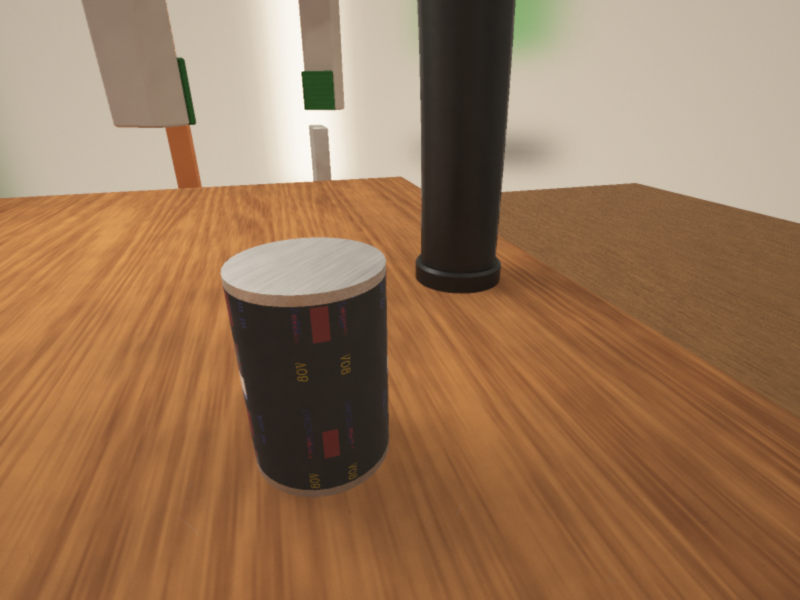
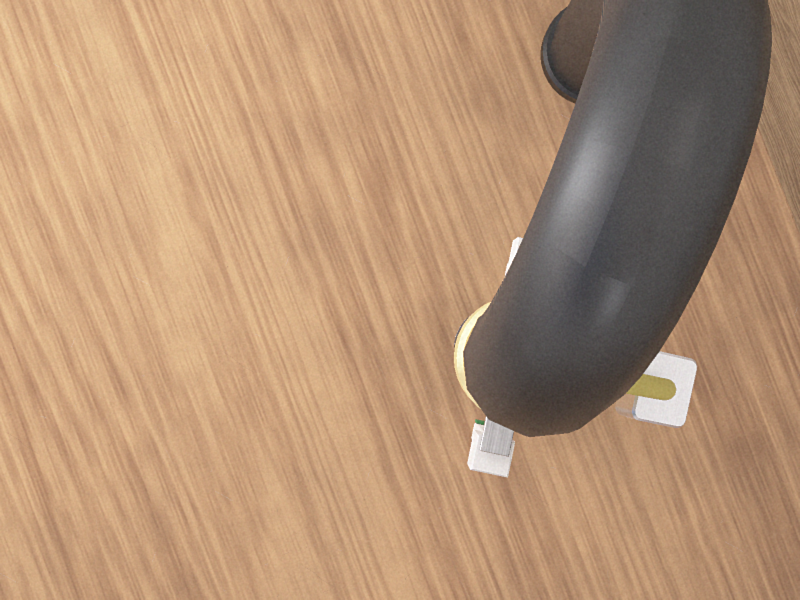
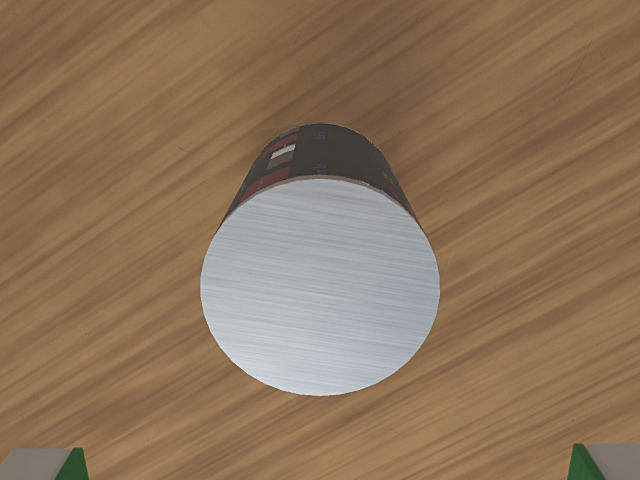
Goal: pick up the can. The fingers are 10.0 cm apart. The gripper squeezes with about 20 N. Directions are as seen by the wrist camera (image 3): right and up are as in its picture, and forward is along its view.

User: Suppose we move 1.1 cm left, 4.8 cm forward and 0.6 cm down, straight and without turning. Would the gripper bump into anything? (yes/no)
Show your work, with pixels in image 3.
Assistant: Path of the gripper's tip: (327, 475) to (288, 425)
Height above the table: 17.2 cm to 13.0 cm
Nothing is in the way.
Answer: no
